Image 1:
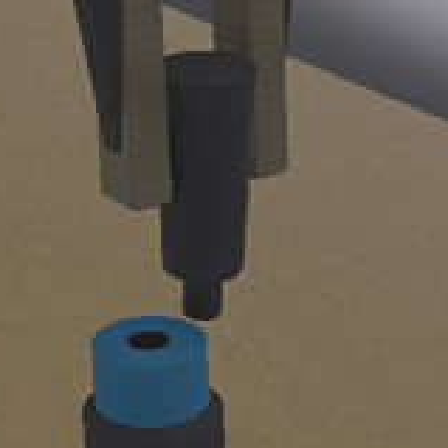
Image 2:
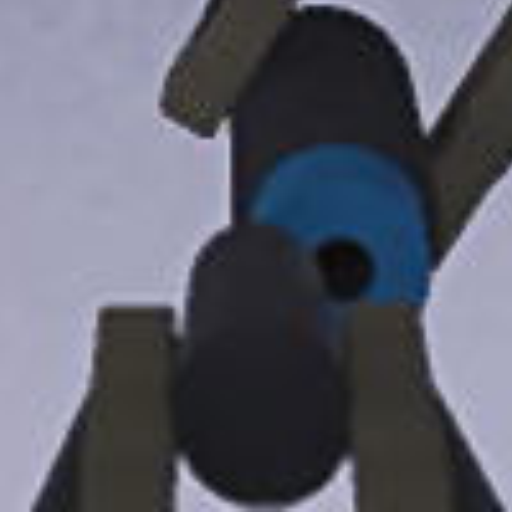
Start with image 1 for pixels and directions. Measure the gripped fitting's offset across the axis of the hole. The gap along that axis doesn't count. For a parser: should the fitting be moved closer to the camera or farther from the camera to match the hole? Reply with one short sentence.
It should be moved closer to the camera.
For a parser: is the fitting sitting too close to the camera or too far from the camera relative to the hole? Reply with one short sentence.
It is too far from the camera.
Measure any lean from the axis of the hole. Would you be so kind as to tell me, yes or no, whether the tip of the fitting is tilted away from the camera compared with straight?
Yes
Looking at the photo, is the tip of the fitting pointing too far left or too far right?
It's pointing too far left.
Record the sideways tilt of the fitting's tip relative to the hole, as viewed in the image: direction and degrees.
Left, 3°
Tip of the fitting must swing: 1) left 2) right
2
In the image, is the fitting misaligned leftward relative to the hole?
No
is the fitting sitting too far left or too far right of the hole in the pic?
too far right
